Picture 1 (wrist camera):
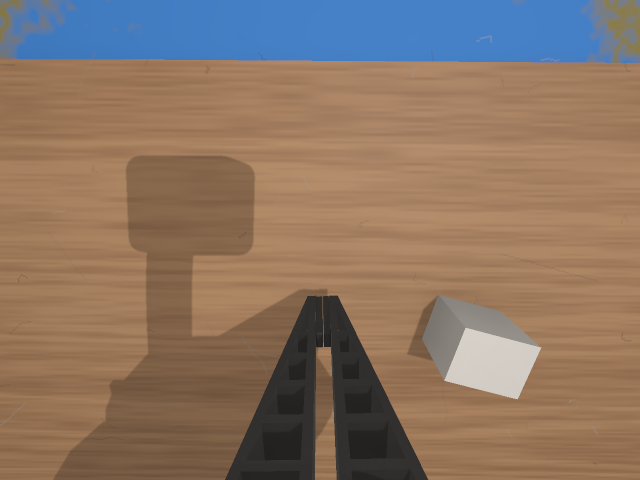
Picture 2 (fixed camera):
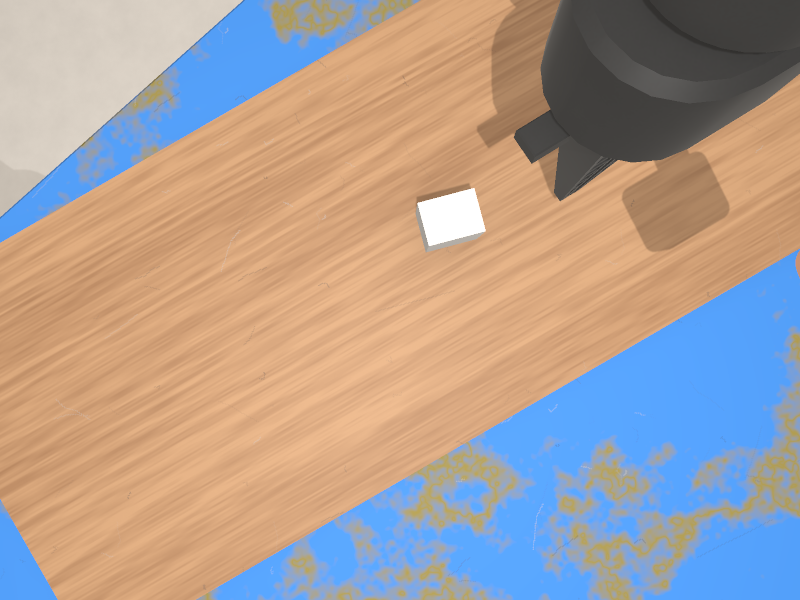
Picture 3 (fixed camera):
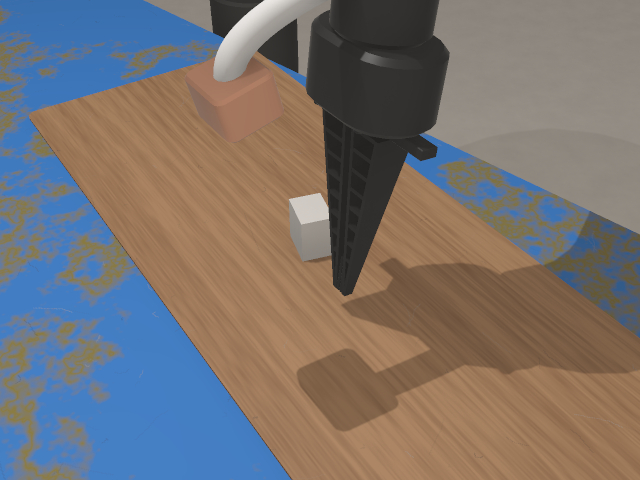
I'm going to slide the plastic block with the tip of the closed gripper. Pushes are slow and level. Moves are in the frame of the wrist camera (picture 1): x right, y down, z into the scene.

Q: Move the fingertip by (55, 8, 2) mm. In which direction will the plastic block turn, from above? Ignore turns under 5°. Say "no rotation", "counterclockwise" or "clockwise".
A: clockwise
